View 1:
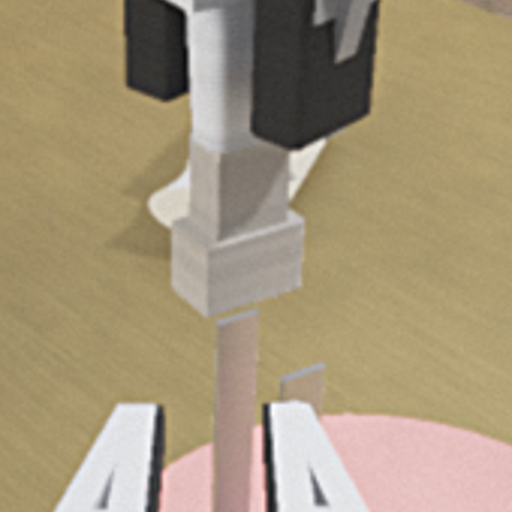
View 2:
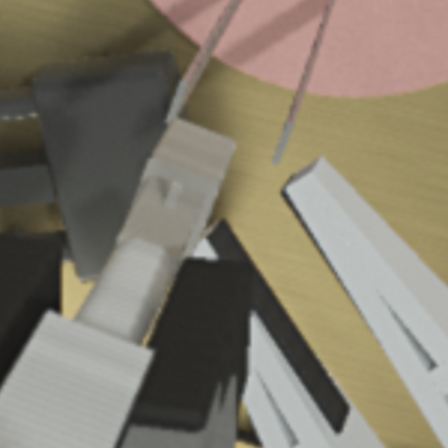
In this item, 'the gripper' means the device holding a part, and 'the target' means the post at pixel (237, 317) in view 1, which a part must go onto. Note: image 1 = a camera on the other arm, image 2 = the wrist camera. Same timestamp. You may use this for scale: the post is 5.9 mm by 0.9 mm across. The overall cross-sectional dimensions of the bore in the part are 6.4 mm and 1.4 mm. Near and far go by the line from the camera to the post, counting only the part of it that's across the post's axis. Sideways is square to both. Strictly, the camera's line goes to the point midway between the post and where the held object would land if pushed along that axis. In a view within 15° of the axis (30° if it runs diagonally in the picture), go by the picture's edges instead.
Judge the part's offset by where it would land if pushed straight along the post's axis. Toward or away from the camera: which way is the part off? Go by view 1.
Toward the camera
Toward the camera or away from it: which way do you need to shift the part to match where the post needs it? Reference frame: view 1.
Away
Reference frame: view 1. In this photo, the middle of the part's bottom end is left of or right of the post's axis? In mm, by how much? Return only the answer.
left, 0.2 mm
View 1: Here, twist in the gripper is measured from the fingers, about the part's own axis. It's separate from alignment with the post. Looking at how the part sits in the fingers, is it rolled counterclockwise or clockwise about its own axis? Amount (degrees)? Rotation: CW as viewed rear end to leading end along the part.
clockwise, 17 deg
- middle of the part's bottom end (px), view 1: (236, 288)
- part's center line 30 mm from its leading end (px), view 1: (244, 27)
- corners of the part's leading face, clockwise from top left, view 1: (170, 288), (264, 259), (302, 288), (206, 320)
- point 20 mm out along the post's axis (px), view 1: (242, 161)
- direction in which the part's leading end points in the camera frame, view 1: [-0.02, 0.83, 0.55]
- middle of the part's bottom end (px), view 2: (187, 175)
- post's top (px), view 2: (176, 102)
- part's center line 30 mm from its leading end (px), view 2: (87, 379)
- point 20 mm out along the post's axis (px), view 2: (118, 201)
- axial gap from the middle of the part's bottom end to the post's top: 7.3 mm
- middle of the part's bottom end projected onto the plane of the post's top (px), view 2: (204, 141)
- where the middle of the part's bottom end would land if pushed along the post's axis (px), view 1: (234, 343)
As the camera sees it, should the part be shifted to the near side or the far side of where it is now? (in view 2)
the near side
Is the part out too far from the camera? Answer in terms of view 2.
Yes
